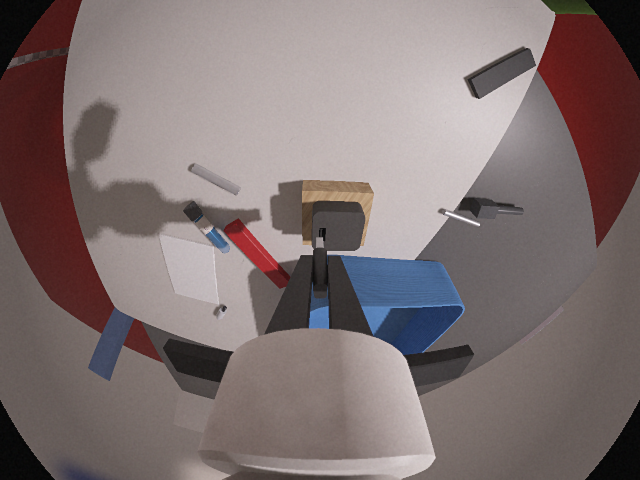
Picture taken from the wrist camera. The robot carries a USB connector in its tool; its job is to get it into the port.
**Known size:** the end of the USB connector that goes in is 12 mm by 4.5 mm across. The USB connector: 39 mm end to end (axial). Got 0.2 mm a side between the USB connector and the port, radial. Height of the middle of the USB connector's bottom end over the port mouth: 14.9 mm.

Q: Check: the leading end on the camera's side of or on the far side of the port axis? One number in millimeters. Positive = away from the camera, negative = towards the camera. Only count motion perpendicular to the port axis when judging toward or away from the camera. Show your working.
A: Leading end at (319, 244), port at (322, 234)
Gap along the axis ≈ 14.9 mm
Pushed straight in, it lands at (318, 230)
Its miss has a component of 4.4 px towards the camera
Scale that way ≈ 1.11 px/mm
Offset = 4.4 / 1.11 = 4.0 mm
Answer: -4.0
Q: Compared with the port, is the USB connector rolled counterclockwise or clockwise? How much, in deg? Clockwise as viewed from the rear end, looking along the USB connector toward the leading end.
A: 2 degrees counterclockwise
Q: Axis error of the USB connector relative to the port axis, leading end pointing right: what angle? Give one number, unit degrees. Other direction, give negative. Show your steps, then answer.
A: Leading end at (319, 244)
30 mm back along its center line: (320, 279)
If it were straight, that would be at (320, 278)
The difference has a component of 0.6 px left
At about 1.78 px/mm, that's 0.6 / 1.78 = 0.3 mm
Its rear end leans asin(0.3 / 30) = 1° that way, so its leading end points right
Answer: 1
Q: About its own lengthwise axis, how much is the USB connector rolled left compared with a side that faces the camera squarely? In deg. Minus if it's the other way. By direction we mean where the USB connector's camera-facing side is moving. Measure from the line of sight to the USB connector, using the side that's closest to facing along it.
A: -2
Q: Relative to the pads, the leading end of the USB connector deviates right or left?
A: Left
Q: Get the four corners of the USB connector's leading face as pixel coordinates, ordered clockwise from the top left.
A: (316, 237), (323, 237), (322, 250), (316, 250)
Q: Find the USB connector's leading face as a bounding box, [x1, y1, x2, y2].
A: [316, 237, 323, 250]
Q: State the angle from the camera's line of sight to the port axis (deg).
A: 38
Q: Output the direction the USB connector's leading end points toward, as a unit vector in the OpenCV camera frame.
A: [-0.02, -0.65, 0.76]
